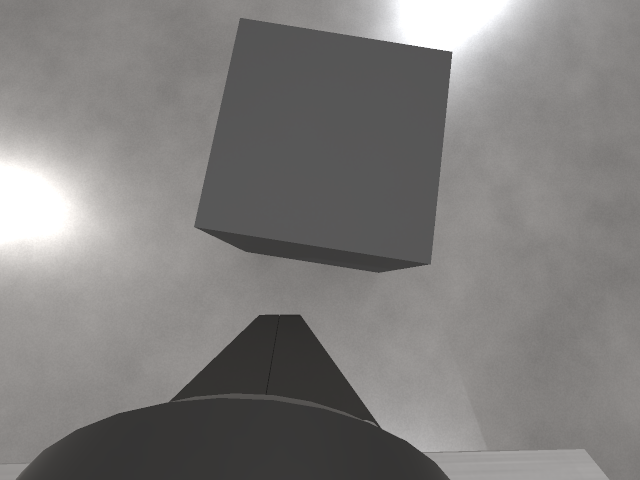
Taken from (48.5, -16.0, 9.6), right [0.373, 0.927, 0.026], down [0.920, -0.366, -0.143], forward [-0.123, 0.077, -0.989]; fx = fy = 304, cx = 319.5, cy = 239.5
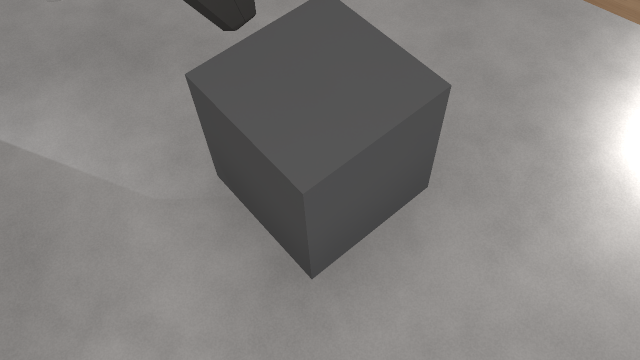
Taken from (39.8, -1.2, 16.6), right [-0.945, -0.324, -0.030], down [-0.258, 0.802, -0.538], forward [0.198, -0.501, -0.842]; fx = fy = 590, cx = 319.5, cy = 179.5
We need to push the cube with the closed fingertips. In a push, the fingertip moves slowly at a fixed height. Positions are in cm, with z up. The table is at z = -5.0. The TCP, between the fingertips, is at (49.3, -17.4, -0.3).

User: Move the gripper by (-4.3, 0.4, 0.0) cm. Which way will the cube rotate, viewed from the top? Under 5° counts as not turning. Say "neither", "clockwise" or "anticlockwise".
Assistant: clockwise
